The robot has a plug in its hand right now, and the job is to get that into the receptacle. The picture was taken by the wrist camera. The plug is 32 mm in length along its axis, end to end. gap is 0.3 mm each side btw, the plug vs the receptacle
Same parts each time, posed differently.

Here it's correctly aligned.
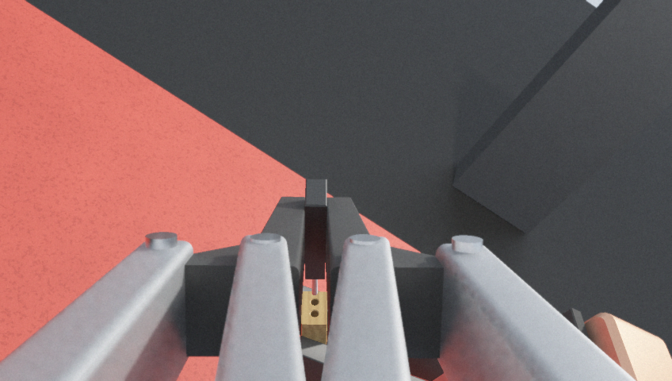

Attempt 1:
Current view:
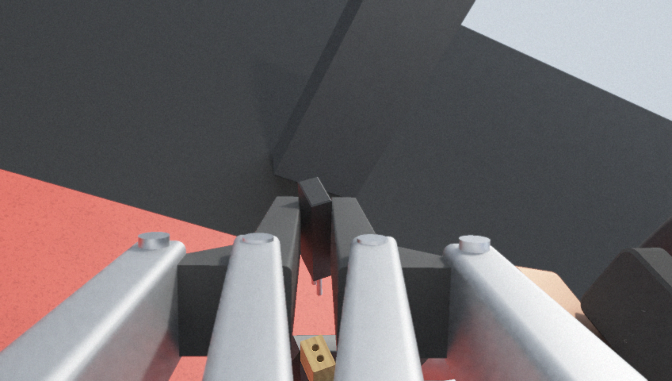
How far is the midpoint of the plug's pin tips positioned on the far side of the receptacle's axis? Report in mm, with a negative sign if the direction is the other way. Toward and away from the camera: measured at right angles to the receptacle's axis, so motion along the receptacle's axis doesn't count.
2.2
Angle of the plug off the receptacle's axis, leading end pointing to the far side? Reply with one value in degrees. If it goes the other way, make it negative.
-1
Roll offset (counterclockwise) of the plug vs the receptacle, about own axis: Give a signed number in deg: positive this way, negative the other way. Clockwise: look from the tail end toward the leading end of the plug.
-1
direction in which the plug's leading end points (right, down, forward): [-0.01, 0.73, 0.69]

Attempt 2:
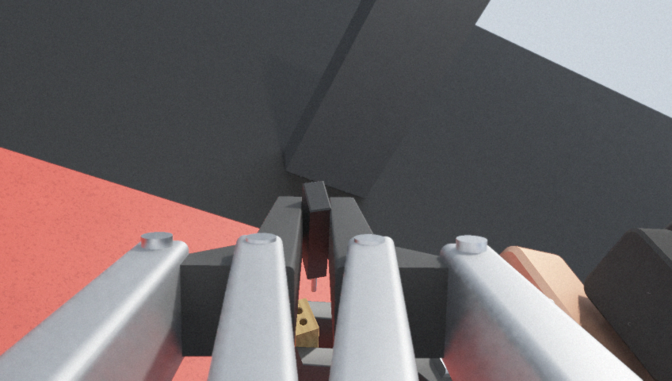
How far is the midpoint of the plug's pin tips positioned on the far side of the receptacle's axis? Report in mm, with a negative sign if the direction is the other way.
0.9
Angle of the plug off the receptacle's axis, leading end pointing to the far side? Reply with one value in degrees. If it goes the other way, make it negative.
3
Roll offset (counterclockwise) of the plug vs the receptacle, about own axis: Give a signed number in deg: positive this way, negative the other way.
-8
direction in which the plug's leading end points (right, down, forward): [-0.06, 0.67, 0.74]

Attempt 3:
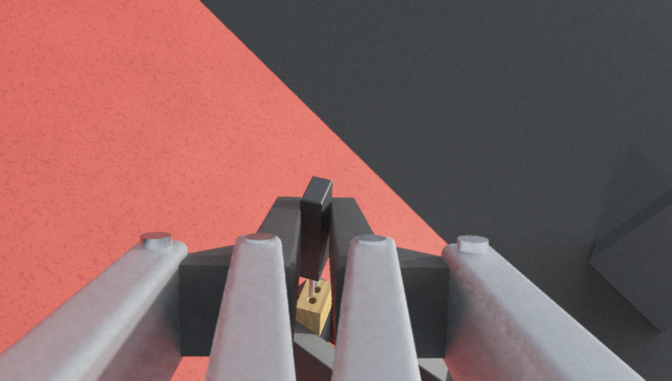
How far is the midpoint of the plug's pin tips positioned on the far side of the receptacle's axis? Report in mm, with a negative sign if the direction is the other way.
0.0
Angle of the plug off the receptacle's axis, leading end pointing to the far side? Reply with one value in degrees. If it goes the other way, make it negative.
0
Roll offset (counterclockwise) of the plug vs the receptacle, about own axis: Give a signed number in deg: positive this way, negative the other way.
0
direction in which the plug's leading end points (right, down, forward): [-0.04, 0.74, 0.67]

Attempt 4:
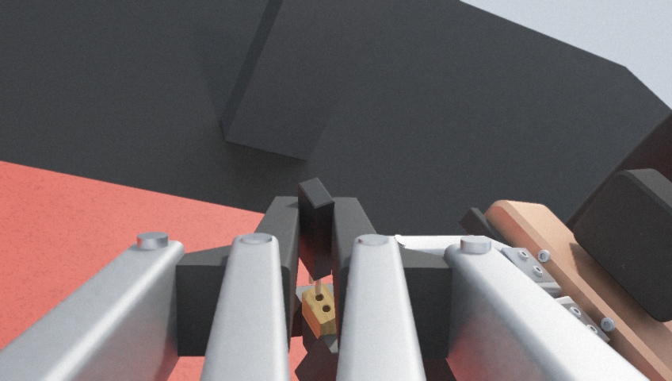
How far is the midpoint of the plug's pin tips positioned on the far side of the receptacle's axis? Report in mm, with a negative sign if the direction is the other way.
3.8
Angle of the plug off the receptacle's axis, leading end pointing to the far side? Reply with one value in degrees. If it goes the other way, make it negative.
-3
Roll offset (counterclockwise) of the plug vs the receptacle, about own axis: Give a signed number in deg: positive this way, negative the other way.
-1
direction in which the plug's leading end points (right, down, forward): [-0.03, 0.71, 0.70]

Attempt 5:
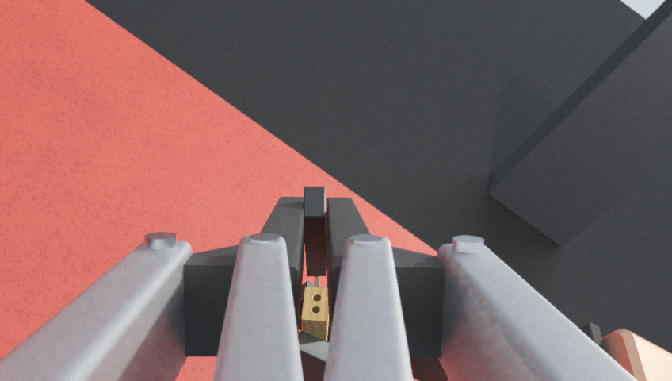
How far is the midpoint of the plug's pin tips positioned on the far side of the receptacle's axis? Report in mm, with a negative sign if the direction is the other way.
3.0
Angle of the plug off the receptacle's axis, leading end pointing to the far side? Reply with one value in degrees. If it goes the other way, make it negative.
9
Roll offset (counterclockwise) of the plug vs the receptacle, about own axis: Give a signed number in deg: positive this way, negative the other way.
4
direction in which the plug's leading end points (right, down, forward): [-0.01, 0.60, 0.80]

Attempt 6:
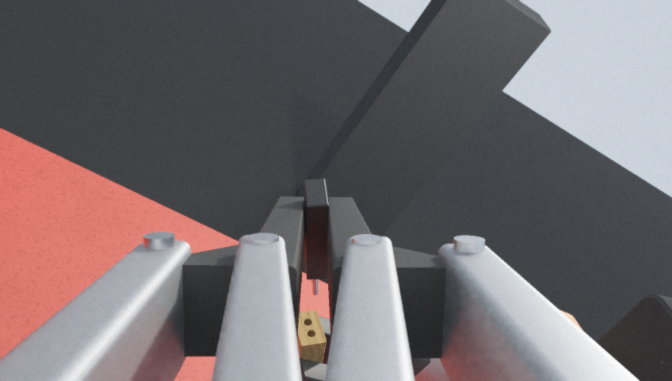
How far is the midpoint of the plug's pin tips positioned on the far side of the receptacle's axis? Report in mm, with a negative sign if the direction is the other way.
3.7
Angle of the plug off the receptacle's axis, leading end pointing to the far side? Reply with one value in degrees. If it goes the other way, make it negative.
4
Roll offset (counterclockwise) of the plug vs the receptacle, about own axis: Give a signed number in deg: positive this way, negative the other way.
-9
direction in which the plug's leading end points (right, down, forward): [-0.03, 0.71, 0.70]

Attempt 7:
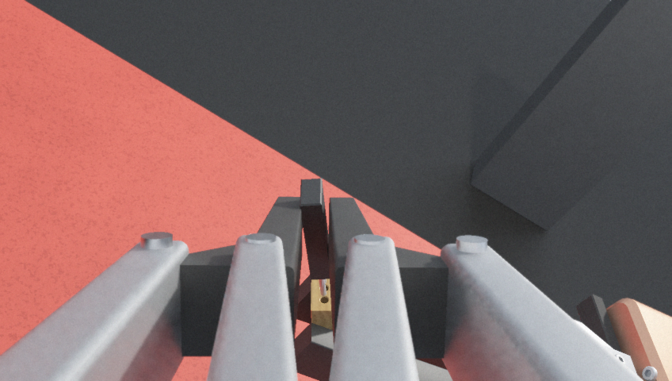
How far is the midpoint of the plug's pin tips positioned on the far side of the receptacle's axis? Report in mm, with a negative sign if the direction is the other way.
-0.1
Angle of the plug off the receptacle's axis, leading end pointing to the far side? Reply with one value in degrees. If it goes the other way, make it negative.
-1
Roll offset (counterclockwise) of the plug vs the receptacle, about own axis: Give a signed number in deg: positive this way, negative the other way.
0
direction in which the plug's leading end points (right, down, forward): [0.07, 0.72, 0.69]
